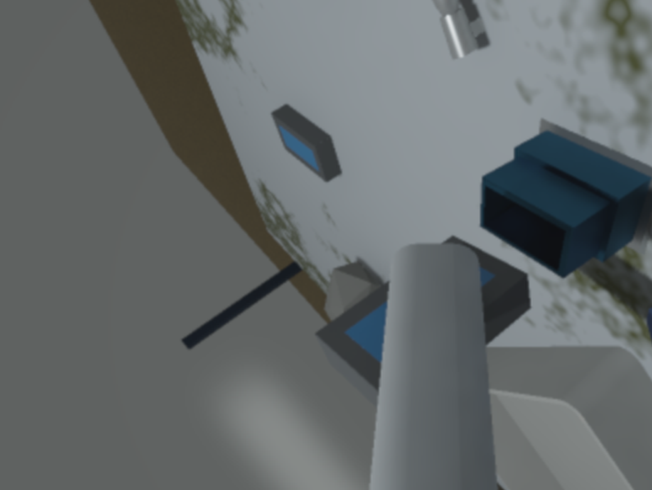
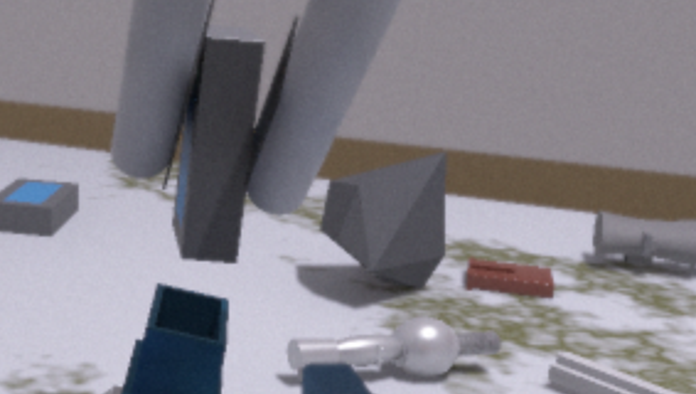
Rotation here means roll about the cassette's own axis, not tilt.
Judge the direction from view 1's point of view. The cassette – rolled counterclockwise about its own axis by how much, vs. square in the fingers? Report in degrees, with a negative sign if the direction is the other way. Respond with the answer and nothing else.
8
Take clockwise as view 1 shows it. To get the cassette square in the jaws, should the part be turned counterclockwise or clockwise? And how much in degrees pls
Clockwise, 8°
